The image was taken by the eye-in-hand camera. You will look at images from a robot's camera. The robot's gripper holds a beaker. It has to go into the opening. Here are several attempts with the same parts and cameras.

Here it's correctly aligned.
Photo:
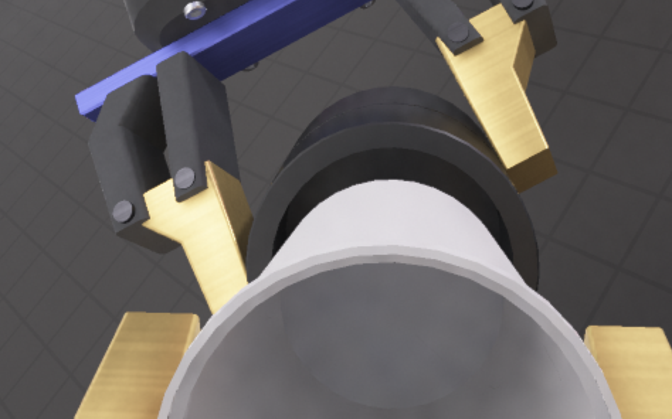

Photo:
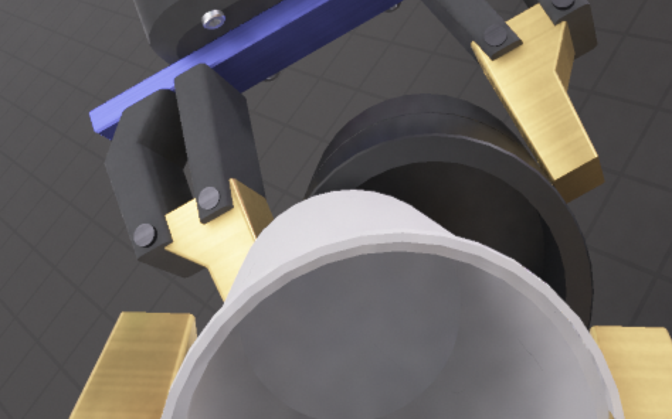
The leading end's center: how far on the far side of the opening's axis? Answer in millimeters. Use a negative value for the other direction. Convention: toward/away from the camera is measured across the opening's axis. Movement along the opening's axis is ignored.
+2
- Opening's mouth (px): [435, 290]
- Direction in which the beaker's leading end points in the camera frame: [-0.10, 0.03, 0.99]

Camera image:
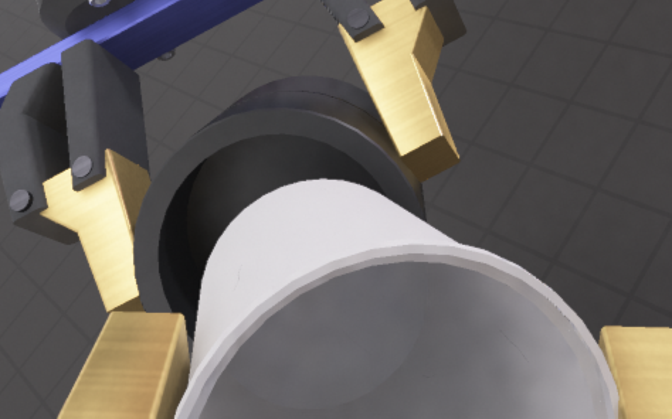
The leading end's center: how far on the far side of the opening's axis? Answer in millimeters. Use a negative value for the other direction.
0
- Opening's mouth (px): [280, 256]
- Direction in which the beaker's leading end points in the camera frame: [-0.21, -0.03, 0.98]

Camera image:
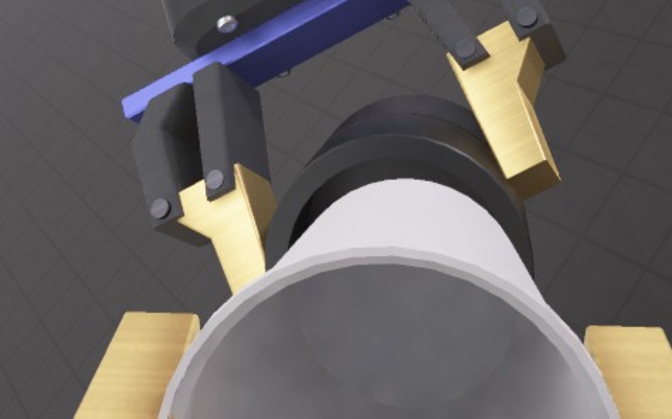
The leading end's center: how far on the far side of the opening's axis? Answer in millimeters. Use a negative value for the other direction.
-6
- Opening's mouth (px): [396, 268]
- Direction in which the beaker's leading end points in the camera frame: [0.08, -0.03, 1.00]

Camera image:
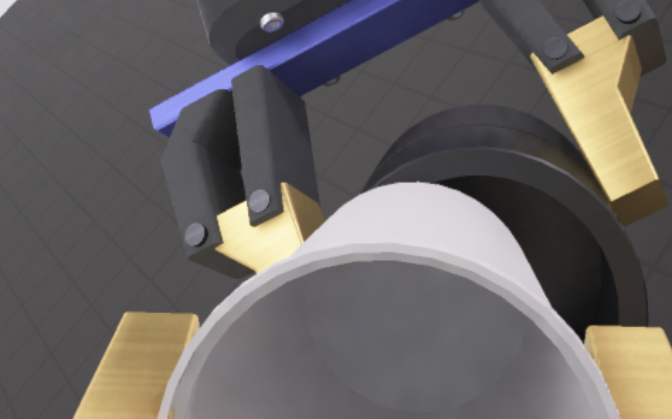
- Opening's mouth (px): [481, 308]
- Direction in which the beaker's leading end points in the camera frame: [0.11, -0.01, 0.99]

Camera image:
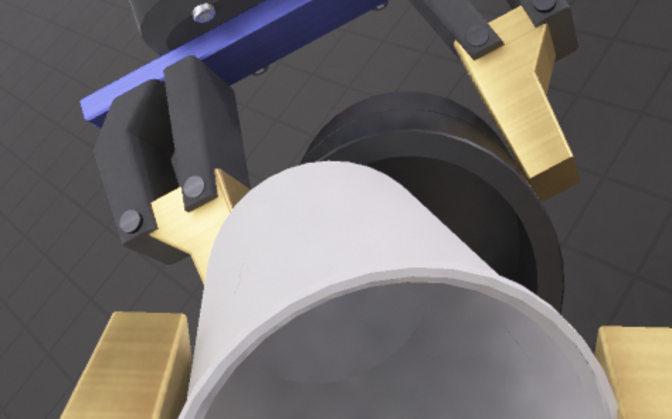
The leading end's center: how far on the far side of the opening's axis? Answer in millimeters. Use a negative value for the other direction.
-3
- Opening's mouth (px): [410, 281]
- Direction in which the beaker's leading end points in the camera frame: [-0.19, -0.12, 0.98]

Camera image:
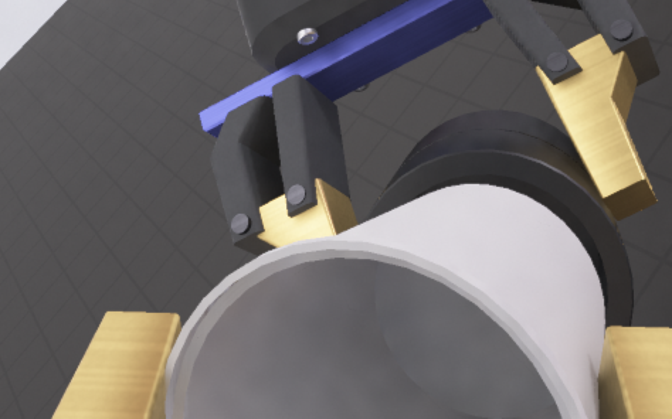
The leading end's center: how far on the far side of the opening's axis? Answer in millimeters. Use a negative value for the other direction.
-6
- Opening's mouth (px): [487, 290]
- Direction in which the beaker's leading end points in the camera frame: [0.35, -0.01, 0.94]

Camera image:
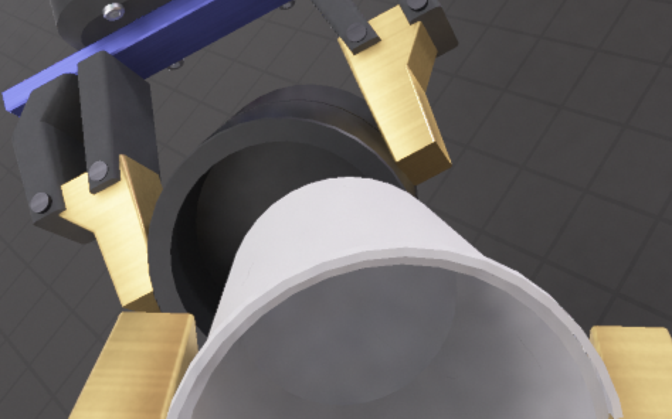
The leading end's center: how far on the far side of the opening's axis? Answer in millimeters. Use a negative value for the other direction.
-5
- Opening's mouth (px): [283, 255]
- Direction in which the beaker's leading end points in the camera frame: [-0.11, -0.03, 0.99]
